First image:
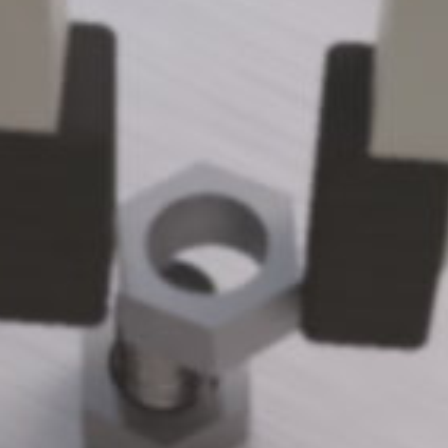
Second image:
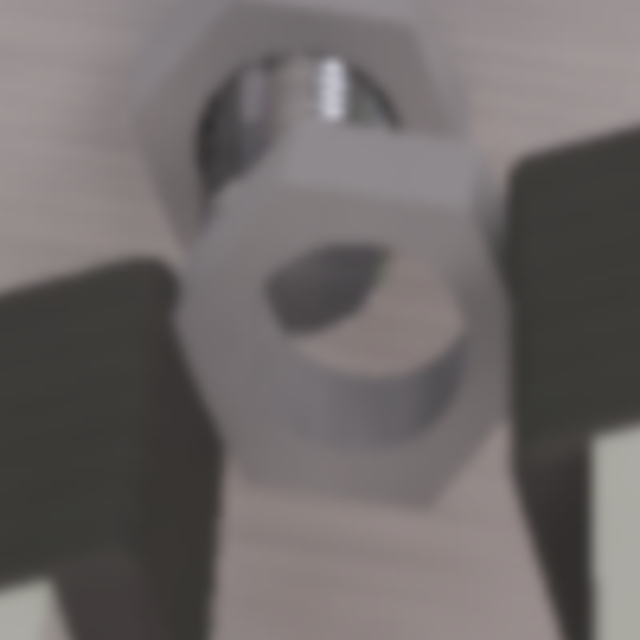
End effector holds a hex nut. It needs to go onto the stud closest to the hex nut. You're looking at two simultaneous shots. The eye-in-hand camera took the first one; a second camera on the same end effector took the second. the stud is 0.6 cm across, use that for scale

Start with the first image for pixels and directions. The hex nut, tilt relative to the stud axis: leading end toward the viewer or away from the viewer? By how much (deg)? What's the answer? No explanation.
5° toward
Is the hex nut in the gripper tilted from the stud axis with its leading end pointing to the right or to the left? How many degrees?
3° right
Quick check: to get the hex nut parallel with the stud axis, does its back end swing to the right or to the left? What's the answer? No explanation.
right
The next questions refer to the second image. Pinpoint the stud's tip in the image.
(293, 256)
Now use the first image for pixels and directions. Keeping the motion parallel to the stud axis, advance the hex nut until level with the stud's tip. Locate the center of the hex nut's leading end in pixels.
(208, 310)
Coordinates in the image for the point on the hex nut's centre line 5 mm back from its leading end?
(206, 243)
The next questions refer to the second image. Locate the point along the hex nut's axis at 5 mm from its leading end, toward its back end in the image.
(355, 346)
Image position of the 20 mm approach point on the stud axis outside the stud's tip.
(276, 605)
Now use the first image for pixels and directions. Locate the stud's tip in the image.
(166, 300)
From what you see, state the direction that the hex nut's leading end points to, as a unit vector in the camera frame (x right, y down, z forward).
[0.00, 0.59, 0.81]
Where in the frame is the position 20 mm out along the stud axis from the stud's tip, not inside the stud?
(170, 103)
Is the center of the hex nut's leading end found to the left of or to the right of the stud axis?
right
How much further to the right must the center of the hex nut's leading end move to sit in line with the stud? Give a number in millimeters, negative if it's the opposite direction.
-2.3
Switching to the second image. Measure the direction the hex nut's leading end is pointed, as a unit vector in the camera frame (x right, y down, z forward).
[0.07, -0.19, 0.98]
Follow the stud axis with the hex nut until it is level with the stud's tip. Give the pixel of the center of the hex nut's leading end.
(371, 249)
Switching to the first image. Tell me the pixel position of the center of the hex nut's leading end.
(209, 296)
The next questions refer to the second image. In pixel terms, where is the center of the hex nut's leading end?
(370, 273)
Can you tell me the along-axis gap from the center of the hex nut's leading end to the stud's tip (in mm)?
1.6
